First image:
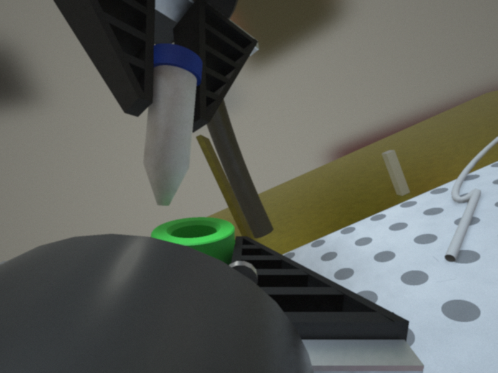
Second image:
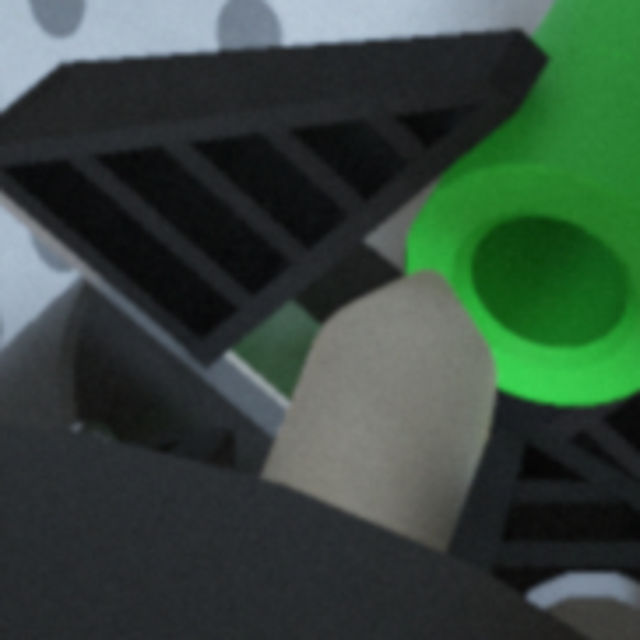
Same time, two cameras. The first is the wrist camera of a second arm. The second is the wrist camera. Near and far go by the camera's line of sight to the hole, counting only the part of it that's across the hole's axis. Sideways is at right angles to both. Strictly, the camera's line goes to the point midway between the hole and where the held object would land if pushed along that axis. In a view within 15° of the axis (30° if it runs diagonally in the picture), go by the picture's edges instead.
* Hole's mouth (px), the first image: (194, 228)
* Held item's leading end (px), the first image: (163, 205)
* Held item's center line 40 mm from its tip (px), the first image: (174, 84)
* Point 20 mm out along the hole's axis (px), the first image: (191, 168)
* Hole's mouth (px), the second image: (544, 293)
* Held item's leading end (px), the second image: (427, 287)
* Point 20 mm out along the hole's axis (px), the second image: (475, 443)
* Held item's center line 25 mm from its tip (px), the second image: (375, 475)
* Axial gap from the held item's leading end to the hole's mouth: 0.82 cm
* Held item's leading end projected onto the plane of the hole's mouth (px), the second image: (459, 233)
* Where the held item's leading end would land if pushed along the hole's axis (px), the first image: (164, 229)
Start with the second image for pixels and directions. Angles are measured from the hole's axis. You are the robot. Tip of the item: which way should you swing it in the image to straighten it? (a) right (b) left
a
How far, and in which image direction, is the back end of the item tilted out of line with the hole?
8° to the right
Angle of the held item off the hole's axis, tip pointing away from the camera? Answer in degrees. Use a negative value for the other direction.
11
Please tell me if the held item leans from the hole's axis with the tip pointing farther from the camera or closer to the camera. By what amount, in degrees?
Farther, 11°
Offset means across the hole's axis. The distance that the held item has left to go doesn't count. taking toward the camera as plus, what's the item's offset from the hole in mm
+1.8 mm
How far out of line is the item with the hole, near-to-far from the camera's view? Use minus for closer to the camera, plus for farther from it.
-1.8 mm
